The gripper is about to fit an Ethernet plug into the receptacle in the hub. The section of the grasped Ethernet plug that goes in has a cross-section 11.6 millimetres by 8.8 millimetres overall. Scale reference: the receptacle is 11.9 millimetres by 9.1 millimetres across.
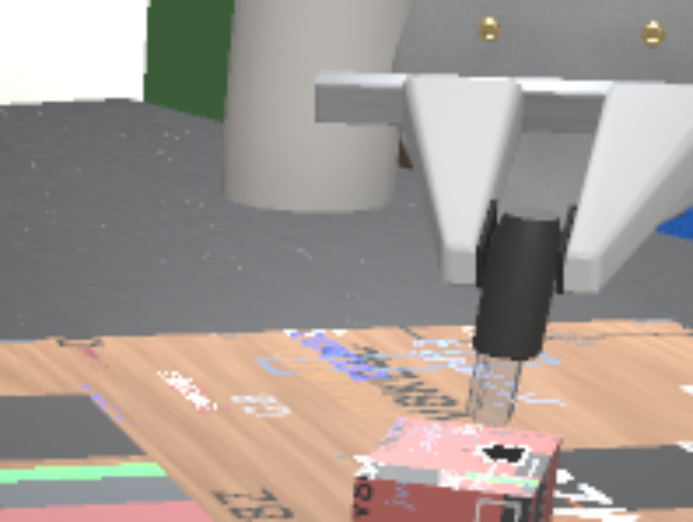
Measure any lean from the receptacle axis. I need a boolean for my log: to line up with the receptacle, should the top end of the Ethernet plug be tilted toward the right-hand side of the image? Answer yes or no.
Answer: no
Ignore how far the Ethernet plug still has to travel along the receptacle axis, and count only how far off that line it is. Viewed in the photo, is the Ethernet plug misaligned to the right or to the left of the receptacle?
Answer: Left
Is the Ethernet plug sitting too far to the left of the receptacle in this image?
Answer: Yes
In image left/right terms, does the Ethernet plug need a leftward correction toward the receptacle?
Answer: No
